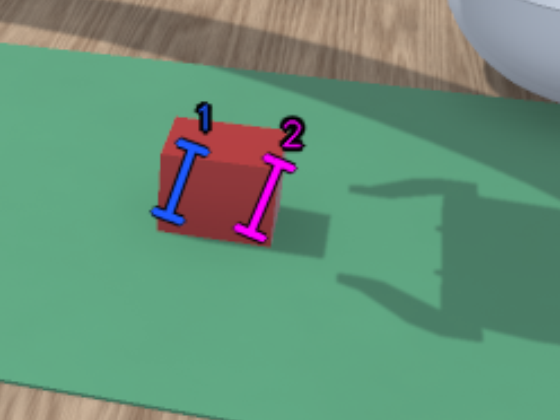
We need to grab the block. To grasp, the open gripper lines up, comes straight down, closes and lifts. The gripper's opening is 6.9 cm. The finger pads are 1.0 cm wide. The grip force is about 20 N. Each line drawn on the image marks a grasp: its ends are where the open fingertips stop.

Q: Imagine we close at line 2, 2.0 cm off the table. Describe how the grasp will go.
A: It's held firmly, and lifts cleanly.
